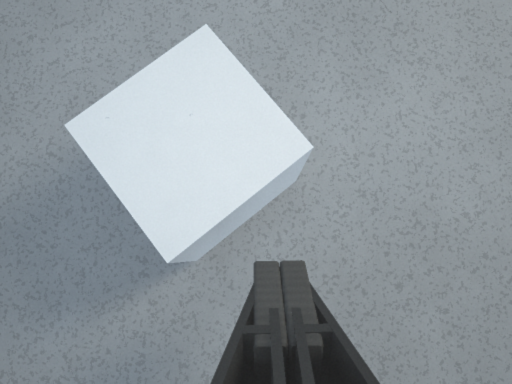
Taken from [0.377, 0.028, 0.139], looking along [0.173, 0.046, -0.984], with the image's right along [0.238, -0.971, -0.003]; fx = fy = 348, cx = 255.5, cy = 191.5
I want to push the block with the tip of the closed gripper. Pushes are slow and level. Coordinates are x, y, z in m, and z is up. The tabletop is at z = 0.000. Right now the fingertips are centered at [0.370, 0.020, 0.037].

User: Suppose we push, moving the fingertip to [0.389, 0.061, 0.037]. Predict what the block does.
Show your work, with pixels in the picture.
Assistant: The push goes from [278, 287] to [159, 189].
In the picture, it goes mostly left.
The center of mass is at [200, 158]. Projected to the push's height, it's at [193, 144].
The push's line passes below the center of mass.
Pushing left, below the center of mass, turns it clockwise.
Answer: It slides, and turns clockwise by about 35° (seen from above).

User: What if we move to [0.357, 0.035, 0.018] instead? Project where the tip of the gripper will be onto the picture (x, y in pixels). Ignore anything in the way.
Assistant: [222, 309]

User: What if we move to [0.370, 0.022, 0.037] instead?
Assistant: [270, 285]
